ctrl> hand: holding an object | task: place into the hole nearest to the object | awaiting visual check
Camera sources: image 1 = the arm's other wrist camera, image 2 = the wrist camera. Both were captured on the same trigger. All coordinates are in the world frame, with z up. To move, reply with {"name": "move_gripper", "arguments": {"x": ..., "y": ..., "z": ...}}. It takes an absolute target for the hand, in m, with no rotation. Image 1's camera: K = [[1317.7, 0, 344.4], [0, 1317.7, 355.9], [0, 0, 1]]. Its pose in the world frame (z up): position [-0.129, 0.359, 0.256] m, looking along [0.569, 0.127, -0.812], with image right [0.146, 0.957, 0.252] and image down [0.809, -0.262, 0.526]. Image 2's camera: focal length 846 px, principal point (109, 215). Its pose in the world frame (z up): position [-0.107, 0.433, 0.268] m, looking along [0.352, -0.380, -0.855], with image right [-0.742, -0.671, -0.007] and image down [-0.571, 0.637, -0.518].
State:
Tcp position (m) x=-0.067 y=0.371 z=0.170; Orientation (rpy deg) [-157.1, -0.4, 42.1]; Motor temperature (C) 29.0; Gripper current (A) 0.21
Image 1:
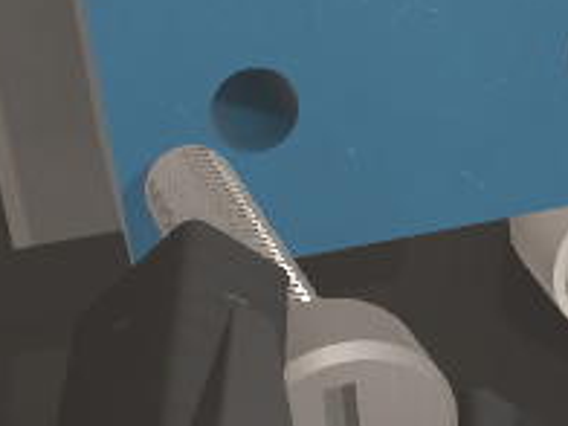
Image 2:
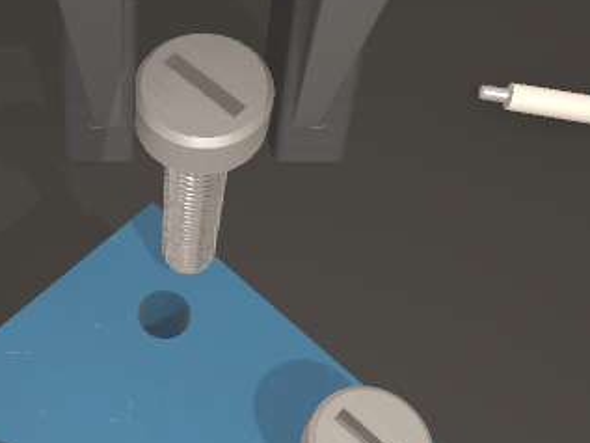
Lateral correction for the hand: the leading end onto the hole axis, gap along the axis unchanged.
{"name": "move_gripper", "arguments": {"x": -0.070, "y": 0.381, "z": 0.170}}
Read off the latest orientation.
[-157.1, -0.4, 42.1]
